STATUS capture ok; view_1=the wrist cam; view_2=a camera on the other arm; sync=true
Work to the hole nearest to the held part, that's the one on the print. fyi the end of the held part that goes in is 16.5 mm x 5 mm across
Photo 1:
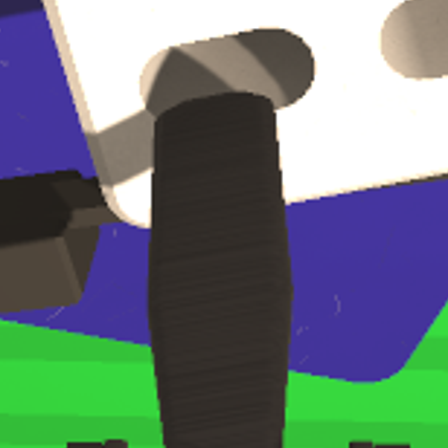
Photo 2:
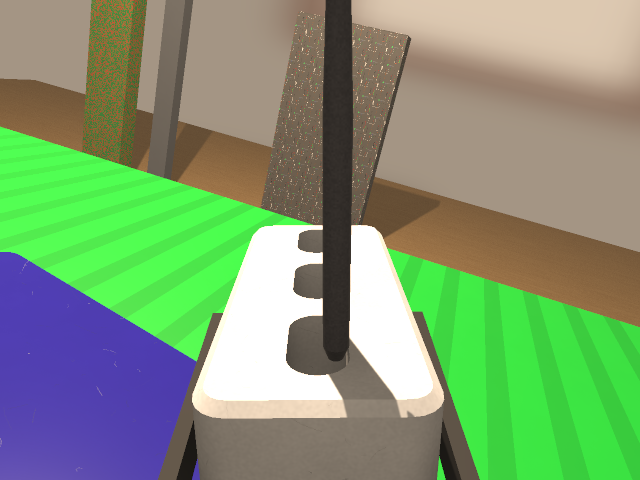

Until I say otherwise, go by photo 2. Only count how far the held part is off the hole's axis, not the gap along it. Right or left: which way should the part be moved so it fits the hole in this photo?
left
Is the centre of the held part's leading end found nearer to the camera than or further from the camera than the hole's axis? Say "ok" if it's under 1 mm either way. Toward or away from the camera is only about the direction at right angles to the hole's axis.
nearer
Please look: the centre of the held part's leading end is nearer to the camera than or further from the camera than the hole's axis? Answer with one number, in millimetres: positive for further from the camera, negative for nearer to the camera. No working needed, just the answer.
-2.5
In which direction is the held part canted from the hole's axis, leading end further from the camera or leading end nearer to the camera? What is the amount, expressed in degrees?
0.0°
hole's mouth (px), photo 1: [227, 78]
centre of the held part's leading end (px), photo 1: [214, 104]
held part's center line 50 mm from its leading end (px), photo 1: [220, 322]
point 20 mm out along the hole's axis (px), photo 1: [230, 151]
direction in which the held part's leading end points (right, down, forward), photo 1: [-0.03, -0.57, 0.82]
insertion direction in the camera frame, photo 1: [-0.03, -0.57, 0.82]
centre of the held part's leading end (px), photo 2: [335, 348]
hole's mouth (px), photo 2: [317, 342]
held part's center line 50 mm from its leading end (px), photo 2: [337, 89]
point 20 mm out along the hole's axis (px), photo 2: [317, 251]
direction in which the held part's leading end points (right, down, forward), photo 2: [0.00, 0.95, 0.33]
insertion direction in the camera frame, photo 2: [0.00, 0.95, 0.33]
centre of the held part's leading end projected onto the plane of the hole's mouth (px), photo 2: [335, 348]
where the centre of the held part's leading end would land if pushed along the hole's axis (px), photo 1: [214, 104]
